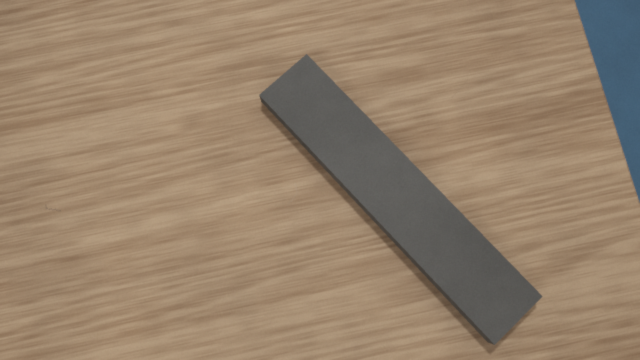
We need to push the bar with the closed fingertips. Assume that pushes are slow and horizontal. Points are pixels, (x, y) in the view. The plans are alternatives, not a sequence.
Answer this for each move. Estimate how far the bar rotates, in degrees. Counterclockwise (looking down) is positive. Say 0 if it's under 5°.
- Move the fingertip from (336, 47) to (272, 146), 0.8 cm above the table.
26
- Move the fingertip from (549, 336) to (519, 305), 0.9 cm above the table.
0
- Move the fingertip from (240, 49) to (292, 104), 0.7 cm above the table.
0
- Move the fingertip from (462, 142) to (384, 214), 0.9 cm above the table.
-16
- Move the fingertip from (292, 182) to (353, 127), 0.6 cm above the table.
-17
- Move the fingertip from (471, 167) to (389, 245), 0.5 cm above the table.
-26
